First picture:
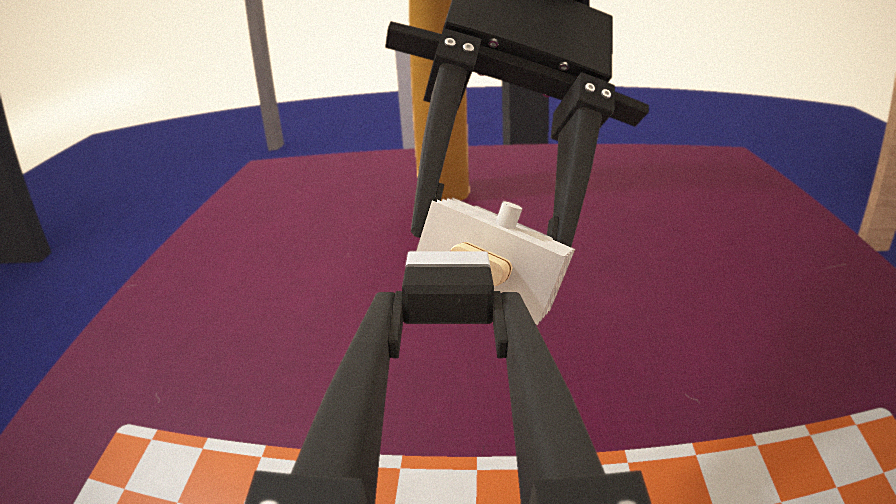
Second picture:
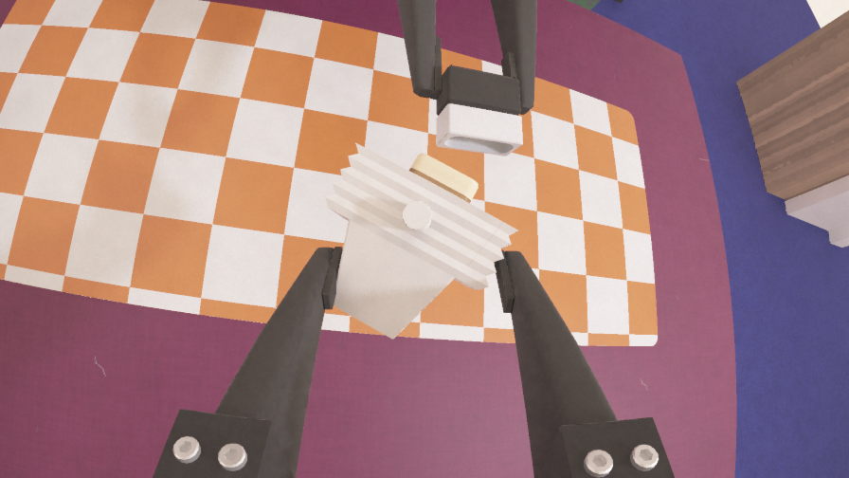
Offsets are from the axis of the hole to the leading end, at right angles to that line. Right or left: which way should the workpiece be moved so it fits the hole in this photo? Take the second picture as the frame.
right
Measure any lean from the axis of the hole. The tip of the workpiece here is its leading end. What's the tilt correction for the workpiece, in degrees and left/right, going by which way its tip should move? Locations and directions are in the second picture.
28.3° left
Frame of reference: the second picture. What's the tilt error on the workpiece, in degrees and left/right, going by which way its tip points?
28.3° right
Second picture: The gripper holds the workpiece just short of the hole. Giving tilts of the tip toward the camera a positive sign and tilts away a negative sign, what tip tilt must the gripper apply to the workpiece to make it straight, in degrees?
-3.2°
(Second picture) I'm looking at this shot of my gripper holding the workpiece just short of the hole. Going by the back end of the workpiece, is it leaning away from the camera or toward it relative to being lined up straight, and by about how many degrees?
Away from the camera, 3.2°
